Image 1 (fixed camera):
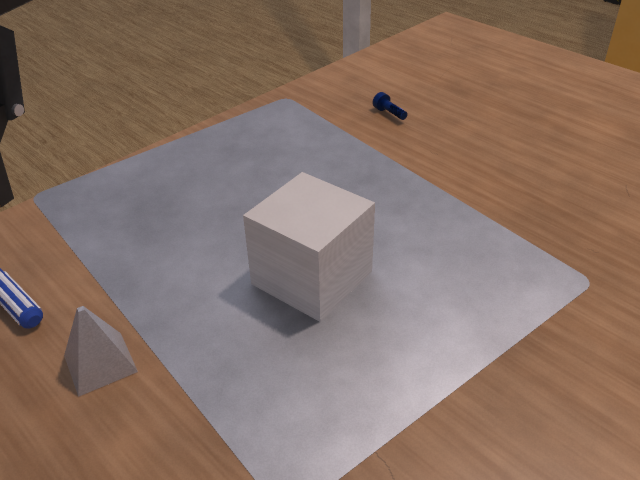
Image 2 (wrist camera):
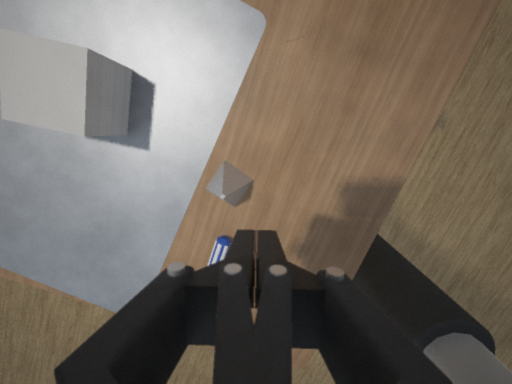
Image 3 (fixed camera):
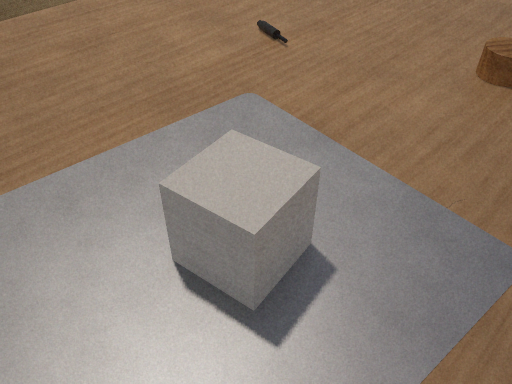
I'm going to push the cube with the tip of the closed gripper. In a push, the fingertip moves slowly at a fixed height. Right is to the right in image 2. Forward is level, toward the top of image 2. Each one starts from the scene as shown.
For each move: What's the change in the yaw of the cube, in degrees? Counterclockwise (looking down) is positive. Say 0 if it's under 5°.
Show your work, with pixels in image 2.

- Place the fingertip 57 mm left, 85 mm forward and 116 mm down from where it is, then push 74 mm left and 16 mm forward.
Center of mass: (74, 91)
Path: (185, 81) to (89, 60)
Looking along the push, its line passes 26 mm right of the center of mass.
Pushing on the right turns it counterclockwise.
Answer: 56

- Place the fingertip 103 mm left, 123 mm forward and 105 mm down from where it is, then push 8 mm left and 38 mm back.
Center of mass: (74, 91)
Path: (113, 20) to (109, 79)
Looking along the push, its line passes 24 mm left of the center of mass.
Pushing on the left turns it clockwise.
Answer: -16
